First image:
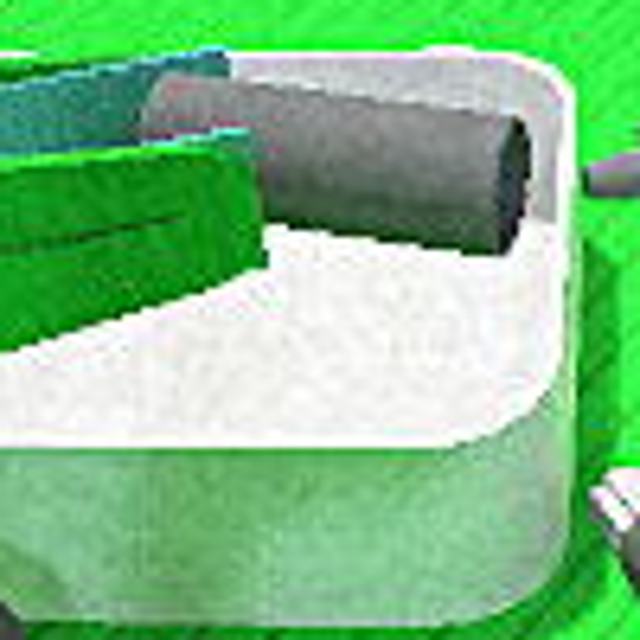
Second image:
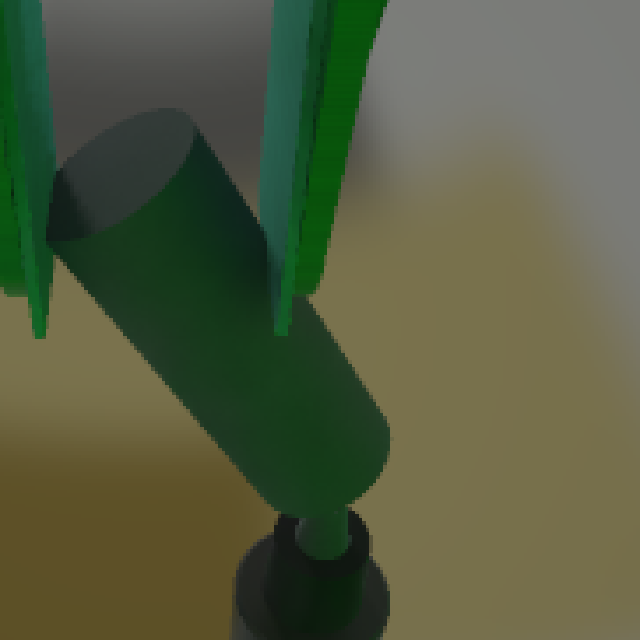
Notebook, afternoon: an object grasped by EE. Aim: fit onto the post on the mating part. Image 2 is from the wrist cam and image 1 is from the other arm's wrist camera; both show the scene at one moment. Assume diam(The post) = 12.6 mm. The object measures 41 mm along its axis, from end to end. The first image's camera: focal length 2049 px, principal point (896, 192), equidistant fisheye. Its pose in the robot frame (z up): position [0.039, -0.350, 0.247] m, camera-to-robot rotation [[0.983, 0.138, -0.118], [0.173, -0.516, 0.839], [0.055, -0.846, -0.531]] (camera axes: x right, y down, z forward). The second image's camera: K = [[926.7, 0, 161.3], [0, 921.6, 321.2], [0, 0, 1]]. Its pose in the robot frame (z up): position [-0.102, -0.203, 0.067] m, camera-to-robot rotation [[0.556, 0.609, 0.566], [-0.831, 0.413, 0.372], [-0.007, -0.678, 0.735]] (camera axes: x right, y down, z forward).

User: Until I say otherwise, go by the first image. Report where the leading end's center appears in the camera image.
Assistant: (511, 188)
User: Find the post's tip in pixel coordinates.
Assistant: (585, 183)
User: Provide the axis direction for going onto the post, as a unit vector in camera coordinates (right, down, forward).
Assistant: [0.92, -0.17, 0.36]
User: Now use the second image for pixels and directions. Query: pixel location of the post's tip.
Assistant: (329, 498)
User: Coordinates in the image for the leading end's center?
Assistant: (322, 455)
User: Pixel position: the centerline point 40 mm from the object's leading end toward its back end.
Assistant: (119, 183)
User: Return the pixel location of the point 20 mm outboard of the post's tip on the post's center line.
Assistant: (353, 375)
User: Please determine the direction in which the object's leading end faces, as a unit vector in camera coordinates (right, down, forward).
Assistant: [0.51, 0.64, 0.57]
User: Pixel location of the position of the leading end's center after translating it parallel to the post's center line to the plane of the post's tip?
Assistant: (314, 499)
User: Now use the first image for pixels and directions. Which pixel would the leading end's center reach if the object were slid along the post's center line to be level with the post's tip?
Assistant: (580, 176)
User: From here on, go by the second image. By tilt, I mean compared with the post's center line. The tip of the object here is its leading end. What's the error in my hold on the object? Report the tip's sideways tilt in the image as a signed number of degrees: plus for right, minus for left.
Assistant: 29.6°
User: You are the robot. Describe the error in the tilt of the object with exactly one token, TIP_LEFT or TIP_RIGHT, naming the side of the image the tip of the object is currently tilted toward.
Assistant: TIP_RIGHT
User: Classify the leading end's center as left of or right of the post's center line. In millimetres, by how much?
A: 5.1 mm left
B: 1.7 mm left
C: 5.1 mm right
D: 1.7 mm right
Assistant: B
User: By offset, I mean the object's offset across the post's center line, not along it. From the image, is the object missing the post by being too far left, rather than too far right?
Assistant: Yes
